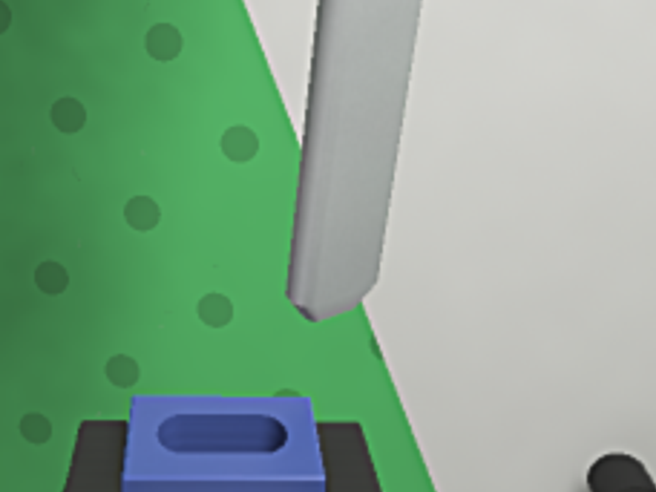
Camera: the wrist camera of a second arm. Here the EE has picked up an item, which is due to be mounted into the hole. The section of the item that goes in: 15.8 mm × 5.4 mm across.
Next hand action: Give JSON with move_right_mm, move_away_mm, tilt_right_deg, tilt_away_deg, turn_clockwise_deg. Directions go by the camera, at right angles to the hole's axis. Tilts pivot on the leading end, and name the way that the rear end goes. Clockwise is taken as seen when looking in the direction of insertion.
{"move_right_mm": -14.0, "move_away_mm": -17.0, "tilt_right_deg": -3, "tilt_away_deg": 0, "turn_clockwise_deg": 32}

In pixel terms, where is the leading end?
[329, 309]

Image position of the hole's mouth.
[222, 433]

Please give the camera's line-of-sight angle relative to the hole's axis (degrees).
47

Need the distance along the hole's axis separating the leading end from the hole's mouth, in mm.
9

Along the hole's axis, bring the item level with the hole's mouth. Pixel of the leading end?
[325, 360]
